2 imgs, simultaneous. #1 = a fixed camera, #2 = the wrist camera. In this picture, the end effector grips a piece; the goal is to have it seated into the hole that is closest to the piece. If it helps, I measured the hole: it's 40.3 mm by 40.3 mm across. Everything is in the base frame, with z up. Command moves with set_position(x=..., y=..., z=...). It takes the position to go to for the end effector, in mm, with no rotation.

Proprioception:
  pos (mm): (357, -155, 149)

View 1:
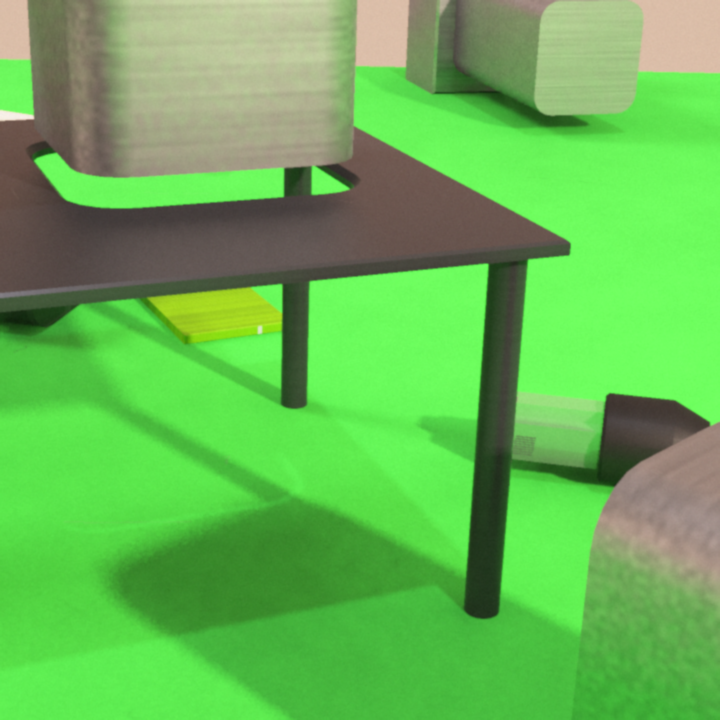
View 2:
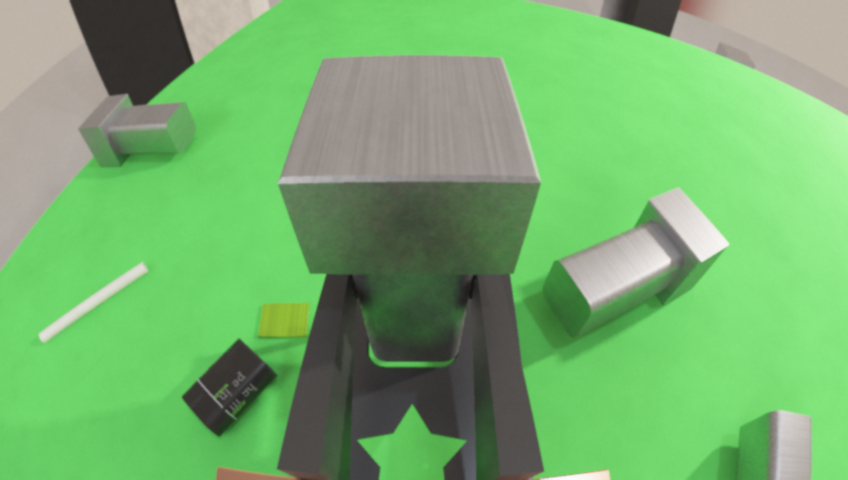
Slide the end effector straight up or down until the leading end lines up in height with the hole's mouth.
set_position(x=357, y=-155, z=145)
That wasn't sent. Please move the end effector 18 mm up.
set_position(x=357, y=-155, z=167)
